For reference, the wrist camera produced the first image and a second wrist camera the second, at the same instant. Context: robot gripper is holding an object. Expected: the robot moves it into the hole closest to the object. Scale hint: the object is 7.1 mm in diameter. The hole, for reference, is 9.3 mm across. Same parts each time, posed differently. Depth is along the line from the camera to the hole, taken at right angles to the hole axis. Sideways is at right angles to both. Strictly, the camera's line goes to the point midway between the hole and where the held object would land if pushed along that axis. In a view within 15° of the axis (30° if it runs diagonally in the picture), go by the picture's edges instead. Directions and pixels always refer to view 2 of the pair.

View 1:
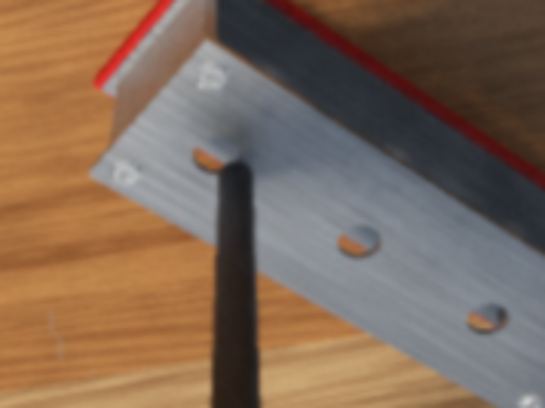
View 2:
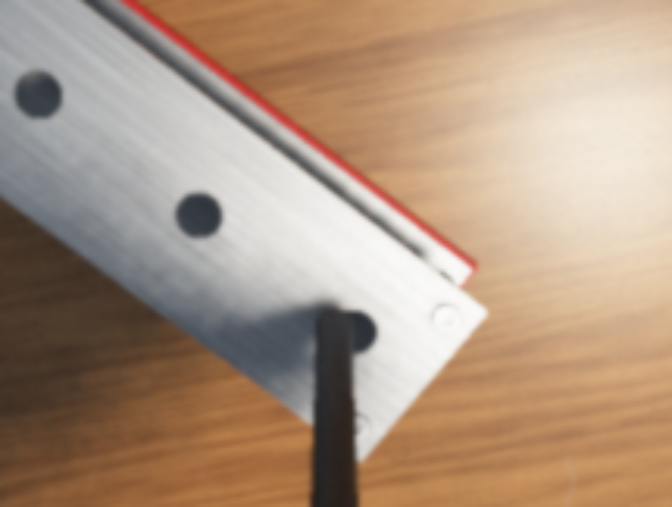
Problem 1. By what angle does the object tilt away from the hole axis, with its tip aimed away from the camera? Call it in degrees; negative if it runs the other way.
-9.9
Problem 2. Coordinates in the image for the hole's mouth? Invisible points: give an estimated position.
(354, 332)

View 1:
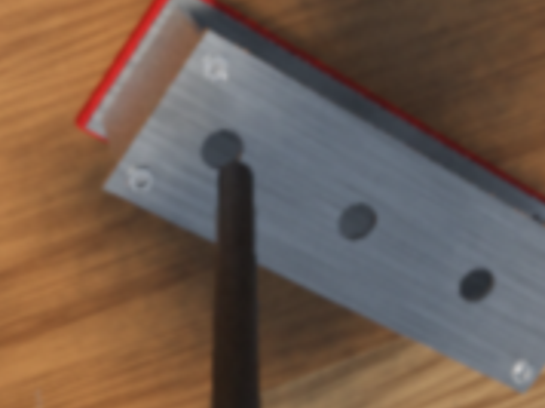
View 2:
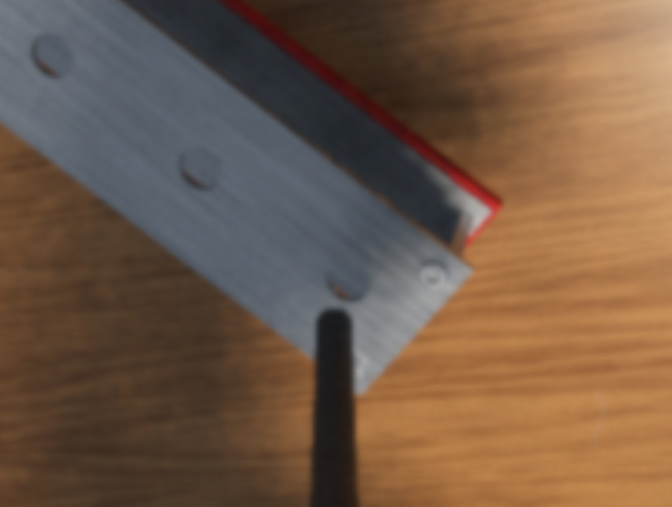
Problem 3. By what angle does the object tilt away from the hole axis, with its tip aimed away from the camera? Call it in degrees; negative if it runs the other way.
7.3
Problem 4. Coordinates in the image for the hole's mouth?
(348, 281)

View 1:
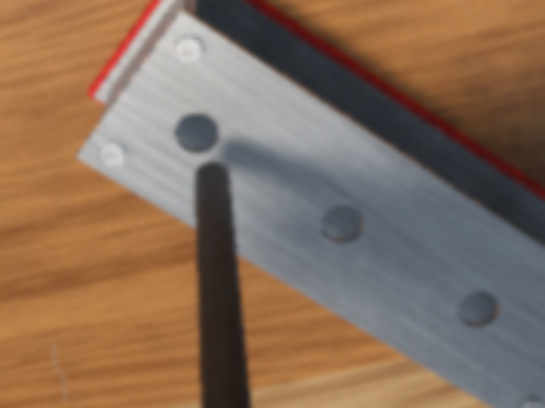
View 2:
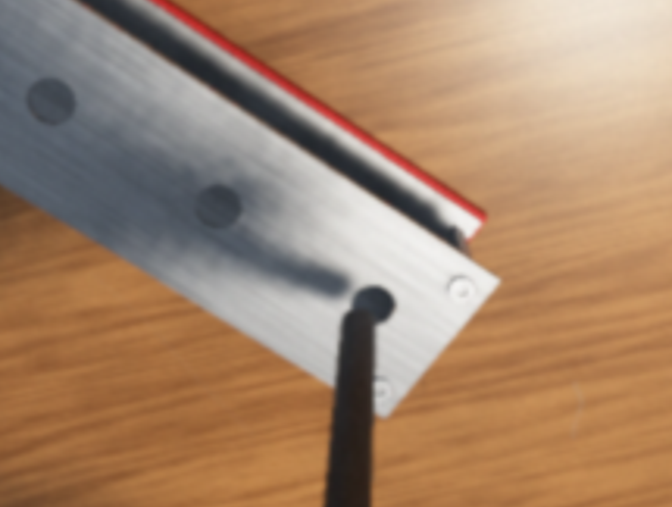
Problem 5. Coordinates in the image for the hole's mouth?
(373, 305)

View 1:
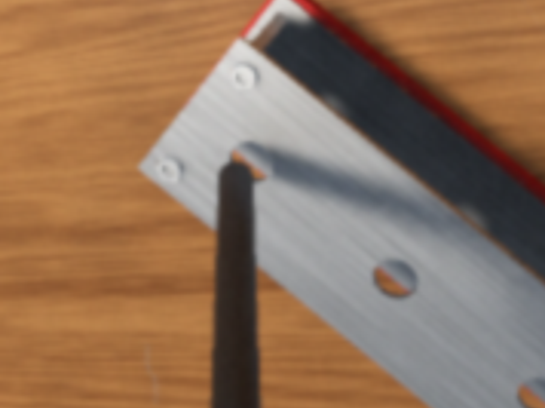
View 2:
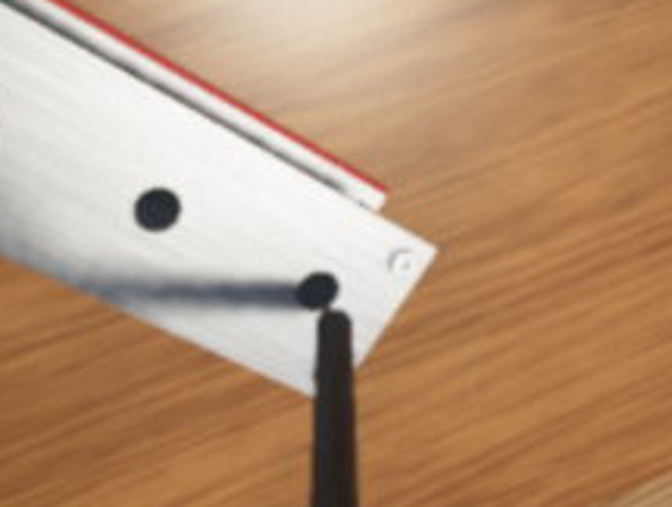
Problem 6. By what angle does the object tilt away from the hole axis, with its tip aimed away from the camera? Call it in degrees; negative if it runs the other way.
9.7
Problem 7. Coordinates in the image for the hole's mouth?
(318, 291)

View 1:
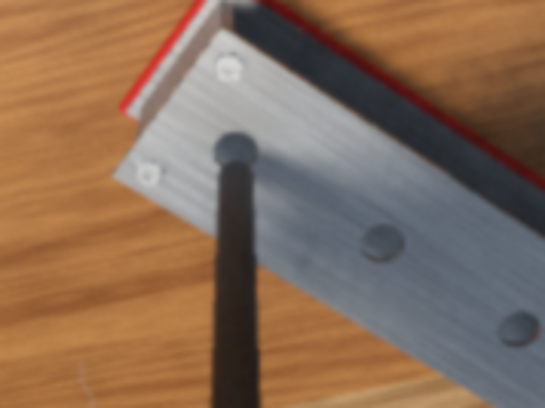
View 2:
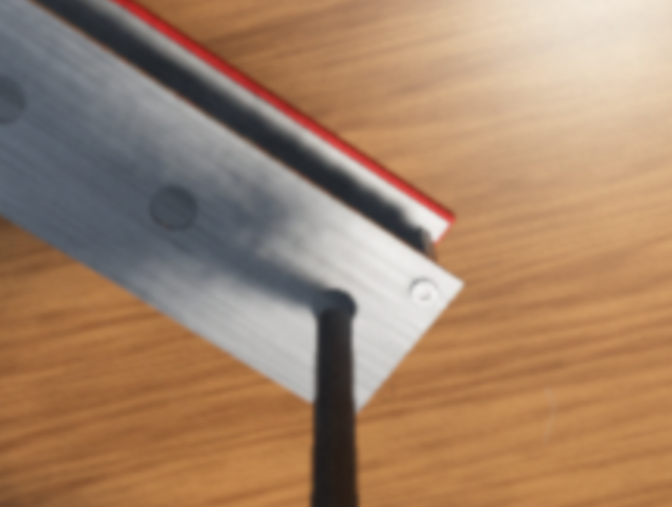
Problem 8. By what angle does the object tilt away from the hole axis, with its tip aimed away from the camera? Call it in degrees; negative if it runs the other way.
0.0
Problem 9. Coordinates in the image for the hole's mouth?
(334, 308)

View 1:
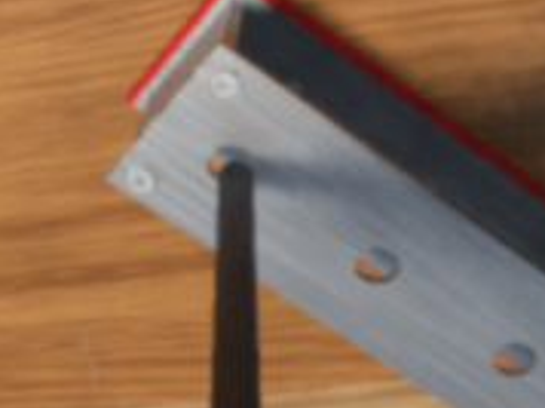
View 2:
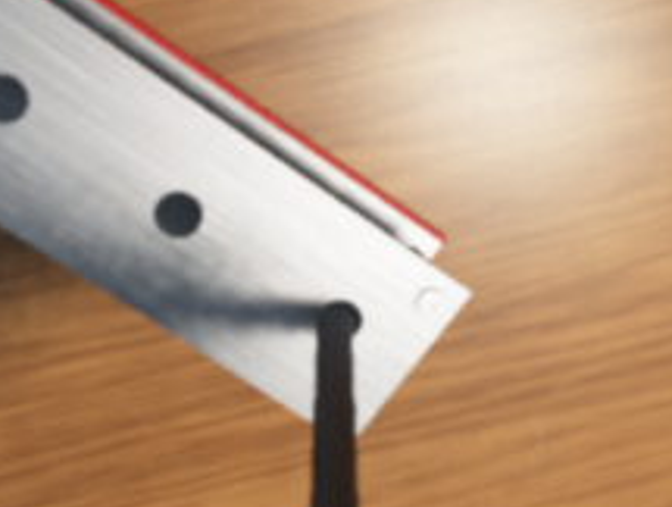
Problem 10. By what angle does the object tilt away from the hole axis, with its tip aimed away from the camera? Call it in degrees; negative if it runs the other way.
-3.9
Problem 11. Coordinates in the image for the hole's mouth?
(339, 321)
